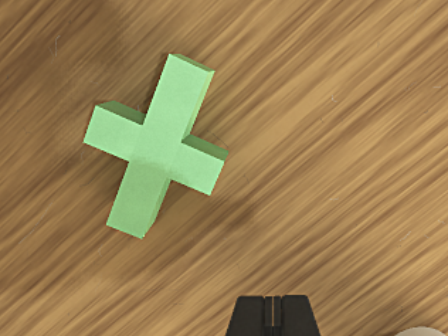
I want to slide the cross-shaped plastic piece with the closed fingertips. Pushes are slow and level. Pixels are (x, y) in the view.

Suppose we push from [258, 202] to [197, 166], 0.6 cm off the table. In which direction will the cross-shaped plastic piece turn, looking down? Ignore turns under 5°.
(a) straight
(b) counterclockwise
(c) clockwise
a

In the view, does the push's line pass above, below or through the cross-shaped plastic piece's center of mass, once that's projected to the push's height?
Through it

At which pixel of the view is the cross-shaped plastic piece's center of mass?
[160, 146]
